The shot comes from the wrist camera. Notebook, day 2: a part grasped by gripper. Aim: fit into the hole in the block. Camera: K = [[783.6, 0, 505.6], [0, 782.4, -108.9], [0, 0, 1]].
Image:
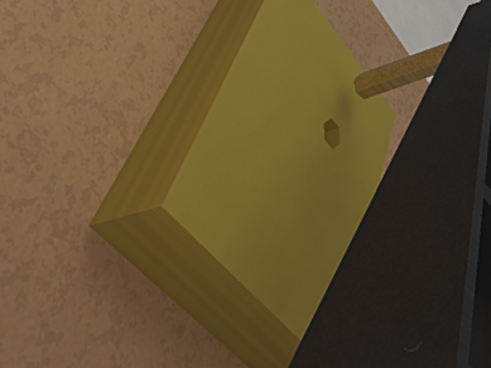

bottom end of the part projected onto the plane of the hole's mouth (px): x=344, y=91
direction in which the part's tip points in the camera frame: [-0.87, 0.37, 0.34]
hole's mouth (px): x=332, y=133

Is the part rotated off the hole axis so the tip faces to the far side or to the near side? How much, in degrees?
5 degrees to the far side

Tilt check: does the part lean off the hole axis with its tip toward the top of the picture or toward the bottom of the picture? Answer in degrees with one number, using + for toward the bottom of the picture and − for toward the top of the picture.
2

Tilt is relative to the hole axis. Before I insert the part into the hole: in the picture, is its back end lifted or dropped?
Lifted
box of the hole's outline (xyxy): [323, 118, 340, 148]
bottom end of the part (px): x=360, y=86
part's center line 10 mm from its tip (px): x=400, y=72

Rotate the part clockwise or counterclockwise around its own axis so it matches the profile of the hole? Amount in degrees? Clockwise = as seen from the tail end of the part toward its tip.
7 degrees clockwise

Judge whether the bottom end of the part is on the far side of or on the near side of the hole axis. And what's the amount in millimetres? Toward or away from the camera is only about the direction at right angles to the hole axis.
8 mm to the far side

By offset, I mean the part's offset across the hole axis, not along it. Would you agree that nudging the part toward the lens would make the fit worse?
No
